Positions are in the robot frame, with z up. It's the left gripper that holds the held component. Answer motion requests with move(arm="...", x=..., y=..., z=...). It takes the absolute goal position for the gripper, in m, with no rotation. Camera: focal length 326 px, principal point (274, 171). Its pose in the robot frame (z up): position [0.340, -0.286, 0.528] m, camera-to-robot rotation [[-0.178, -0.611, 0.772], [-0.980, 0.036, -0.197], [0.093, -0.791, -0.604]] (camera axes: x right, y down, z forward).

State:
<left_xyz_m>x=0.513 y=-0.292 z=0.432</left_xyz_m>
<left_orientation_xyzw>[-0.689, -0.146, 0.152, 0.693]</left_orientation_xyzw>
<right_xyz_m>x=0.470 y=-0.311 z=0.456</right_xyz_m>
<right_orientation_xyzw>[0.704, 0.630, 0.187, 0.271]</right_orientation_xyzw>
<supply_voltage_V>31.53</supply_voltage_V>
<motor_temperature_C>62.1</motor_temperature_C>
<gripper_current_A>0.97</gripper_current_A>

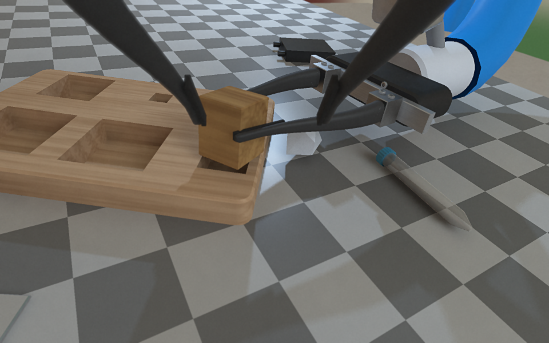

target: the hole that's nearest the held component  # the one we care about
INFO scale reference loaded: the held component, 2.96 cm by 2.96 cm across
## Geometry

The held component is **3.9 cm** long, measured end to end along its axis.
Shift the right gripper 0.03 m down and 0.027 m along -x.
move(arm="right", x=0.443, y=-0.311, z=0.426)
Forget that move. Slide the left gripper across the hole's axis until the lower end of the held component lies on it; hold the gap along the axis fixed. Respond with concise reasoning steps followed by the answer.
Now at x=0.513 y=-0.292 z=0.432
Move by x=0.002 y=0.003 z=0.000
x: 0.513 + 0.002 = 0.515
y: -0.292 + 0.003 = -0.289
z: 0.432 + 0.000 = 0.432
Final answer: move(arm="left", x=0.515, y=-0.289, z=0.432)
